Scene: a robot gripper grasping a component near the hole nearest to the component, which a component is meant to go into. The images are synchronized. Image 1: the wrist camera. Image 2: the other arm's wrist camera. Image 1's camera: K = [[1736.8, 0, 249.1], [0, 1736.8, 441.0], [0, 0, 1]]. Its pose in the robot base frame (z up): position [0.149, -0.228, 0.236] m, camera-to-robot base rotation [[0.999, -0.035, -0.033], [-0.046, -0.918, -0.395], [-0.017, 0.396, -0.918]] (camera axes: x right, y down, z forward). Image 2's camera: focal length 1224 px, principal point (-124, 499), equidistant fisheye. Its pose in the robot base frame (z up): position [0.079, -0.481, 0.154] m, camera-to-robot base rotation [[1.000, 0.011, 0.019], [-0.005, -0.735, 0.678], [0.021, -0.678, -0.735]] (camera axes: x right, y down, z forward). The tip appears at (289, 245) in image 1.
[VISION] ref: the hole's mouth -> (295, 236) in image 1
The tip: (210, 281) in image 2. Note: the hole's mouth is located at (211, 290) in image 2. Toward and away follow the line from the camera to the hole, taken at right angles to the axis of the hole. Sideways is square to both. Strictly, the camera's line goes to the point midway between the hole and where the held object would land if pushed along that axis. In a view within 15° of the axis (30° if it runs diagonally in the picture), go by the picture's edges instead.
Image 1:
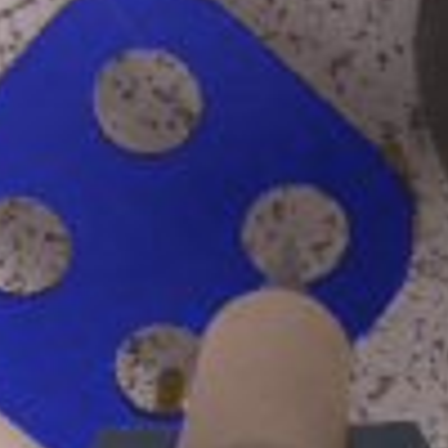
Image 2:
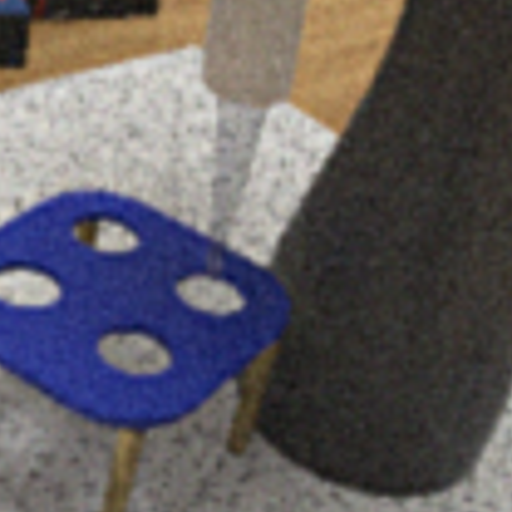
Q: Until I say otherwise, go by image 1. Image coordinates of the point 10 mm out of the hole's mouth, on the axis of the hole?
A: (295, 259)
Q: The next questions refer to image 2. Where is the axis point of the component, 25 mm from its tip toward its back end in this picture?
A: (230, 172)
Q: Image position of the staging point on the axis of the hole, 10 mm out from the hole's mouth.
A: (221, 248)
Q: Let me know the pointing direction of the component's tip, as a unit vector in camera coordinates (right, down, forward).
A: [0.02, 0.68, 0.73]
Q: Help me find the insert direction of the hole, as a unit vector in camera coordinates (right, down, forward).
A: [-0.02, 0.68, 0.73]
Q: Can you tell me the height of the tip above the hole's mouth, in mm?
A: 2.5
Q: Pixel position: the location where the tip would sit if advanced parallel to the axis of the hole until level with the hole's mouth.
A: (208, 291)
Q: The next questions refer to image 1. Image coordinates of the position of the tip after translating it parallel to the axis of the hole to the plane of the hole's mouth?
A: (289, 239)
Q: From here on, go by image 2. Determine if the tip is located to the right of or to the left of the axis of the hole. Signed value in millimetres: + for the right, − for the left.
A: -0.6
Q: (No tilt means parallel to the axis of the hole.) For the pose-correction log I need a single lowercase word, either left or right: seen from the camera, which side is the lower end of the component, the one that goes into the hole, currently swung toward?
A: right
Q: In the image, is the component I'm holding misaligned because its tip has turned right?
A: Yes
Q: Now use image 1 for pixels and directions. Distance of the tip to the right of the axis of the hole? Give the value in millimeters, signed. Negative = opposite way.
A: -0.7
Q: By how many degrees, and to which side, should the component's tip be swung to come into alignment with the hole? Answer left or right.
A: 2 degrees, left
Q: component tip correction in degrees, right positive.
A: -2
